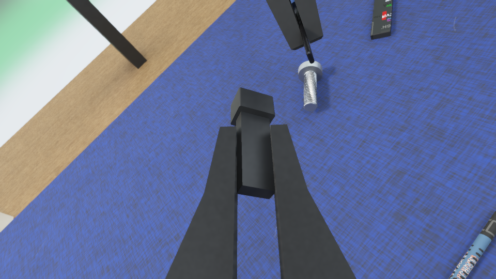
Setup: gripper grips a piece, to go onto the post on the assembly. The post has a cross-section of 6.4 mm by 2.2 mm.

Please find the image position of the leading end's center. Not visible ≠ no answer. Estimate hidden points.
x=251, y=101

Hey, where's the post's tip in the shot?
x=310, y=58

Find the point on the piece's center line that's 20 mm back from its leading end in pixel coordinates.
x=253, y=132

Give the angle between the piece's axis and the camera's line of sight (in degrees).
43

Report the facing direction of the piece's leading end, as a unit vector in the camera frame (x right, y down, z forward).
[-0.03, -0.77, 0.64]

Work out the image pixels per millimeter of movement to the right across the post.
2.4

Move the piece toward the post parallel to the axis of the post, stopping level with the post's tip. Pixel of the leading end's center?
x=251, y=100

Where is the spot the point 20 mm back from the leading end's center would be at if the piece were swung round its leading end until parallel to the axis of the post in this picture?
x=252, y=131

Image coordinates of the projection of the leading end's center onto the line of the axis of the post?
x=310, y=58

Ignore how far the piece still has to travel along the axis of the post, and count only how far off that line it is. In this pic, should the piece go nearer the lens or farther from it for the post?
Nearer

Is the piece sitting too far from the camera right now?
Yes

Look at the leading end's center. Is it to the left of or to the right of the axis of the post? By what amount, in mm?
28.8 mm left

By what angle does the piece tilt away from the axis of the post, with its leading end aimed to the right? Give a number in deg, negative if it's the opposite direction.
0

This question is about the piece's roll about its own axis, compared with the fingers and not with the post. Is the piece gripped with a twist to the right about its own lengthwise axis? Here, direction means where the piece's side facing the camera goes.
yes

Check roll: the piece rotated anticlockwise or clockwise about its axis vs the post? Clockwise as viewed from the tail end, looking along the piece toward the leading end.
anticlockwise

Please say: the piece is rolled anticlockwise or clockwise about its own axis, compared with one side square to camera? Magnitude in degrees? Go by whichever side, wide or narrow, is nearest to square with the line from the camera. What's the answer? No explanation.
24° clockwise

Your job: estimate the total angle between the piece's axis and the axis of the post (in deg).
1
